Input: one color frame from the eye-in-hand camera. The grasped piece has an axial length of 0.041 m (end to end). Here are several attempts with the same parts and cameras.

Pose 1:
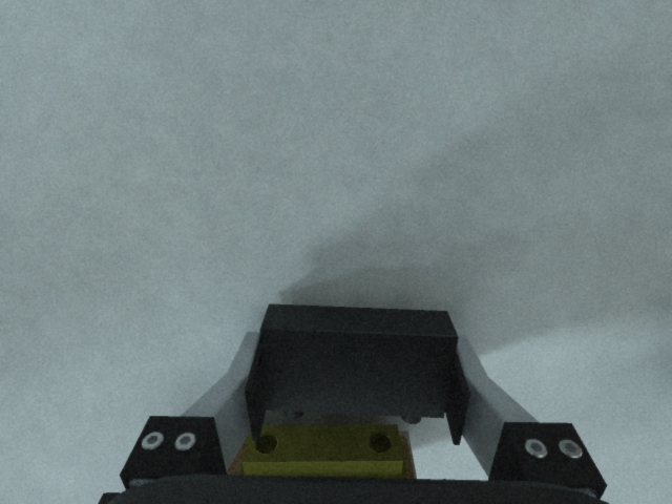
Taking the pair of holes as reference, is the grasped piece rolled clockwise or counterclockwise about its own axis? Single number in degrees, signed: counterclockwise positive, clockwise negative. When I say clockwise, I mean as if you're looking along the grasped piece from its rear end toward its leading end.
-2
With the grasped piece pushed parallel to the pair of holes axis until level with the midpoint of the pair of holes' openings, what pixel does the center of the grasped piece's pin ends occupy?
(352, 436)

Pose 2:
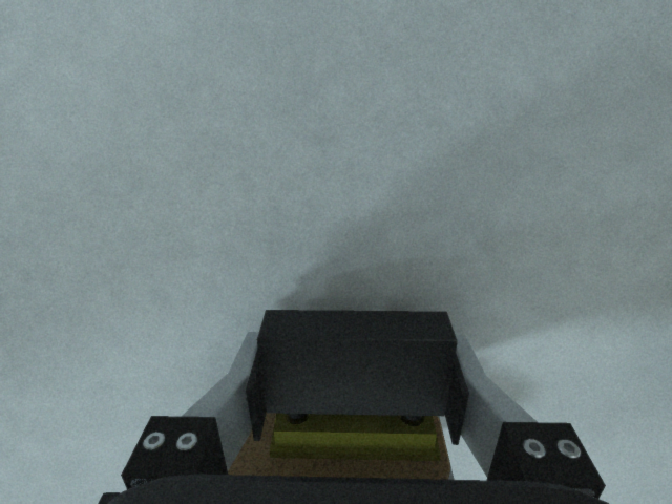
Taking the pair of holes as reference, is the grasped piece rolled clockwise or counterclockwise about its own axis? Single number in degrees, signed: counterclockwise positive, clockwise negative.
0
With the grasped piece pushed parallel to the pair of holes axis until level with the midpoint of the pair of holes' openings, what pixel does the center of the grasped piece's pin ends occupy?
(354, 414)

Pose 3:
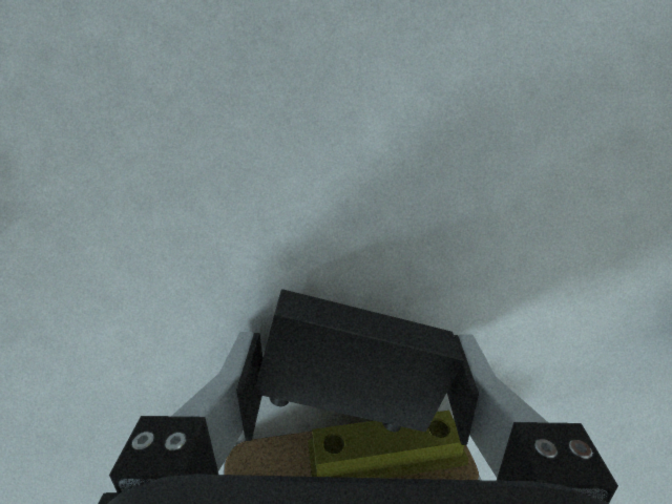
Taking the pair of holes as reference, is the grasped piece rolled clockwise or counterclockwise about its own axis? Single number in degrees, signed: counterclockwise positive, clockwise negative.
-11
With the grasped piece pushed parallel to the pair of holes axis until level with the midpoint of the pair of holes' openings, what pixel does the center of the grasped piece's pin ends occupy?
(336, 443)

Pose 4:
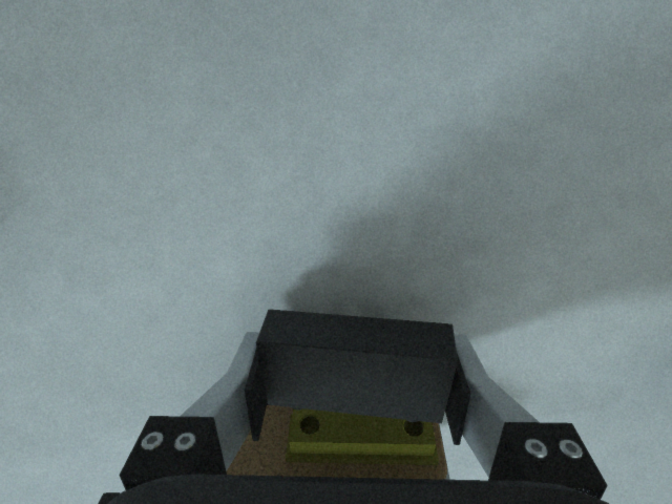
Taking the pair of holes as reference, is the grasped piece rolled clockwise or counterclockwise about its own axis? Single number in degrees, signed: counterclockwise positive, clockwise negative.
-6
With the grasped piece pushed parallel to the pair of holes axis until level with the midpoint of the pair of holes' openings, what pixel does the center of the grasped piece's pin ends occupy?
(353, 433)

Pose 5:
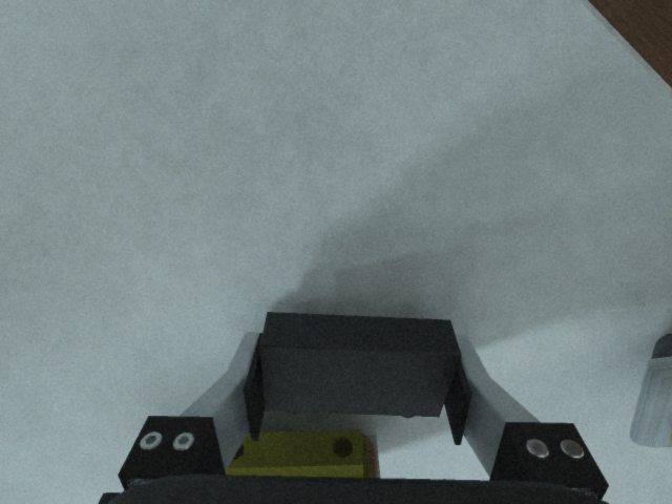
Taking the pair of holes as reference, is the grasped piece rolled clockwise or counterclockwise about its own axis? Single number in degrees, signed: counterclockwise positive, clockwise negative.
0
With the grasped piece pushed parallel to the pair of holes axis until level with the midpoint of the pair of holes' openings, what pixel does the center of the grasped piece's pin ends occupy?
(351, 438)
